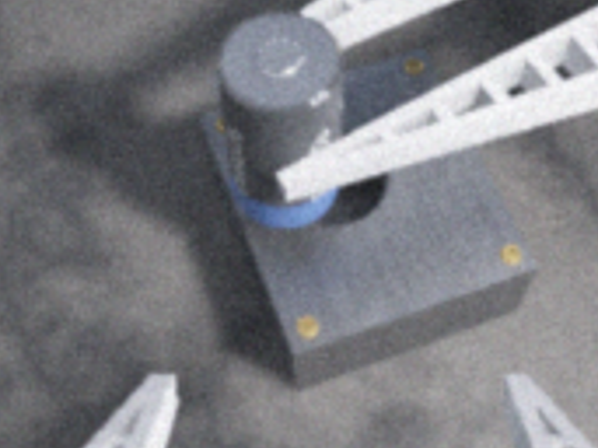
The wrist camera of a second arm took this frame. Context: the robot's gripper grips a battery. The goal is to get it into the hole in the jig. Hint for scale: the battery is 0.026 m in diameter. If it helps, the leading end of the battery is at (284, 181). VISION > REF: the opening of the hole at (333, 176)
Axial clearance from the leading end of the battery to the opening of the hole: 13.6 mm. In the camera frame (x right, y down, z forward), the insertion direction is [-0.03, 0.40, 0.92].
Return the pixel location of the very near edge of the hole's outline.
(334, 223)
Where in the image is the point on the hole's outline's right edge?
(386, 176)
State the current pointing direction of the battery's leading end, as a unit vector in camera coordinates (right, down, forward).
[-0.03, 0.40, 0.92]
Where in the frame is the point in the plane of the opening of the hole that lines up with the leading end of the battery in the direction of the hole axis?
(285, 208)
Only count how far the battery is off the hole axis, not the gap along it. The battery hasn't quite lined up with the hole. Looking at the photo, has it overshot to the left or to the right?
It has overshot to the left.
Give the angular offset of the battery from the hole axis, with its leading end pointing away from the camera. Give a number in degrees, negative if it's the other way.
0
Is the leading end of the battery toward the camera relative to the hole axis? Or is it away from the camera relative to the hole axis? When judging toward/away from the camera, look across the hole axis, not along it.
toward
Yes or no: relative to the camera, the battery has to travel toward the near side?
No
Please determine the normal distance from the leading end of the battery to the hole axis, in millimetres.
15.7 mm
